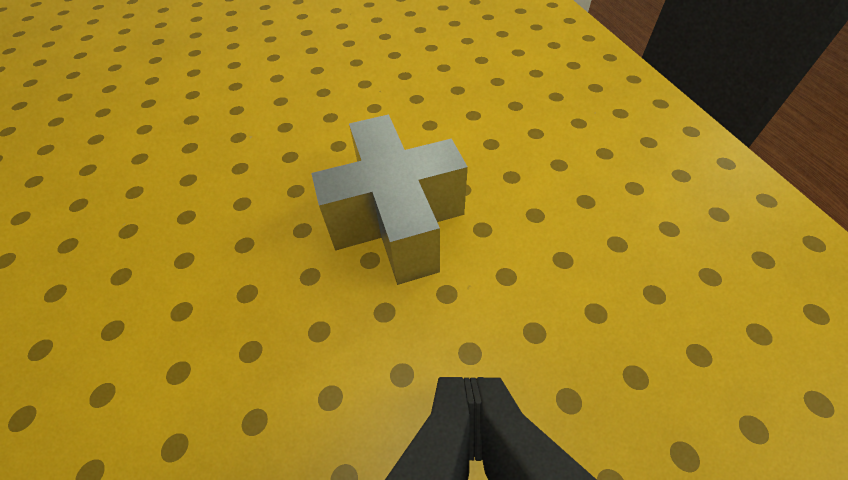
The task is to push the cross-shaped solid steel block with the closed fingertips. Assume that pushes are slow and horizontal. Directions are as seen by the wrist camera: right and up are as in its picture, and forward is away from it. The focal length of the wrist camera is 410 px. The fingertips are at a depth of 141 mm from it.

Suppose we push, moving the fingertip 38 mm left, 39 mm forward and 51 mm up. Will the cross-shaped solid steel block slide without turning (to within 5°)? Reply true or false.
false
